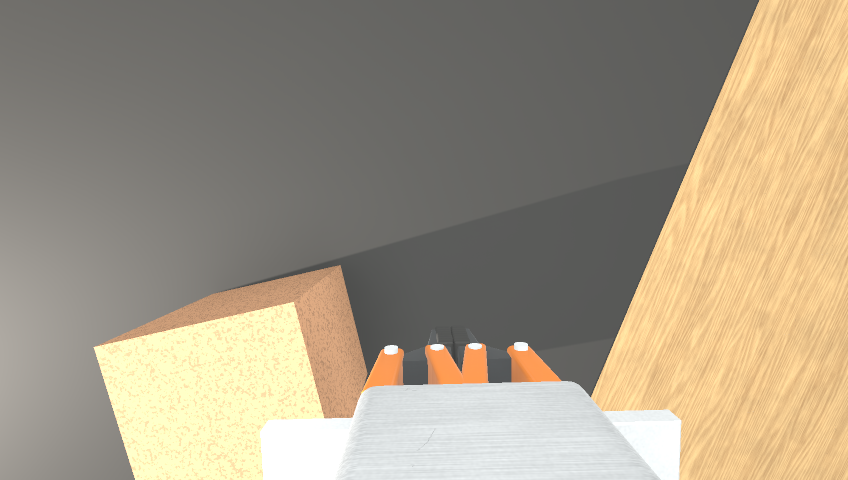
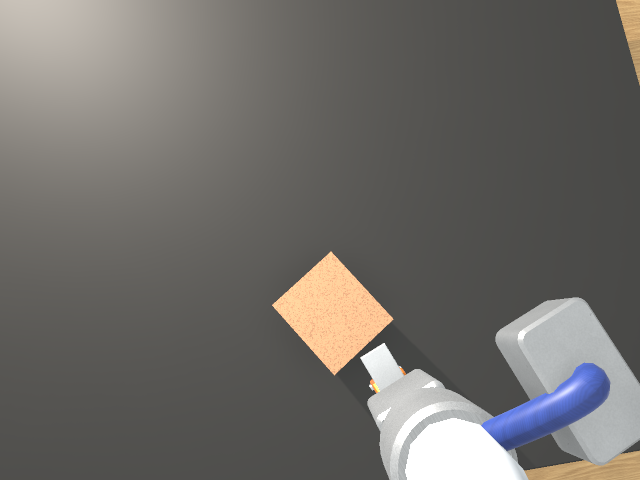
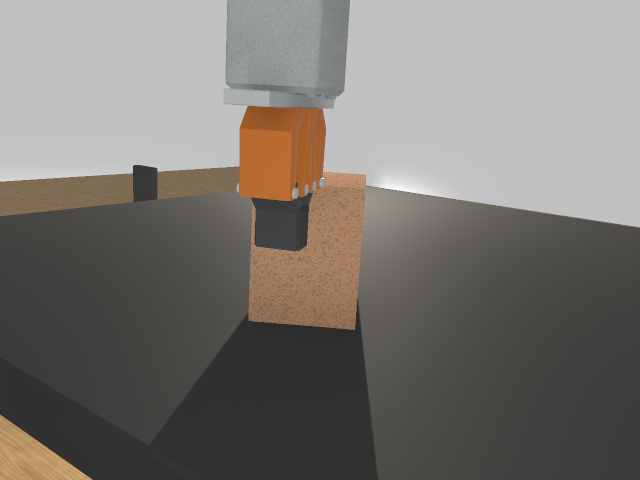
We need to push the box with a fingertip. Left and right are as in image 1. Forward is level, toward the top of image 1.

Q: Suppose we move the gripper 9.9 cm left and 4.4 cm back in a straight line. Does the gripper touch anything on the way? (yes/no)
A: yes
